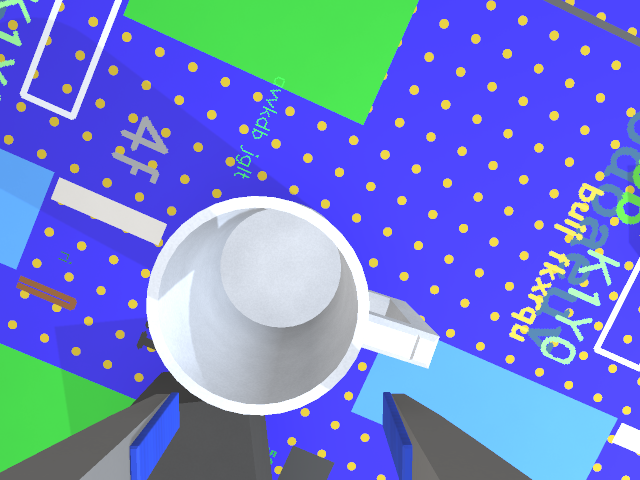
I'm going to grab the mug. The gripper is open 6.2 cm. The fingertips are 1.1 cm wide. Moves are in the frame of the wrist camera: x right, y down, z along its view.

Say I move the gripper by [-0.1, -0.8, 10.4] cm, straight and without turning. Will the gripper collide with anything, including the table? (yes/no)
yes
